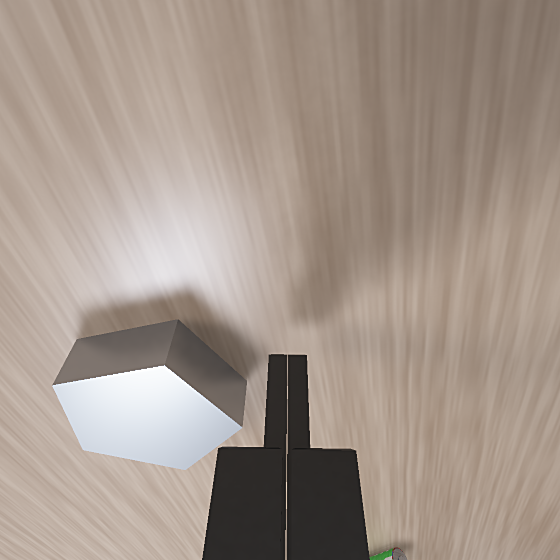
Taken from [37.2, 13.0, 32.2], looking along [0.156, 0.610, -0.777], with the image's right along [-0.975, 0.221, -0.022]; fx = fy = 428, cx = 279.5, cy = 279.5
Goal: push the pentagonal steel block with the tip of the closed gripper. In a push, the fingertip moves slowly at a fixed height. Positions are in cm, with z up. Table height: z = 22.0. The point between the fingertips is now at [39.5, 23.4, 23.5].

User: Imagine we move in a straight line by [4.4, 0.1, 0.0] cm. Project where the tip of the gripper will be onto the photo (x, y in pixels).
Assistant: [157, 386]

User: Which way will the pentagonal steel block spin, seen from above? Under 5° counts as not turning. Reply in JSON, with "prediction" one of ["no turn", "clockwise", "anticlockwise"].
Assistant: {"prediction": "anticlockwise"}

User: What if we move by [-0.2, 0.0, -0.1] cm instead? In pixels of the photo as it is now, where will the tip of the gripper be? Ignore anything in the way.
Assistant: [293, 366]

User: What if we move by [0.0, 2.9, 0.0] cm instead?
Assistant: [305, 420]

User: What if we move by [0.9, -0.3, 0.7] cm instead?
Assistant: [254, 382]

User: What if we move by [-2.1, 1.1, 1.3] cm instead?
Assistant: [363, 416]

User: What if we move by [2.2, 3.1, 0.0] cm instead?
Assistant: [247, 429]

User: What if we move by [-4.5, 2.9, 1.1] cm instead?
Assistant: [444, 435]
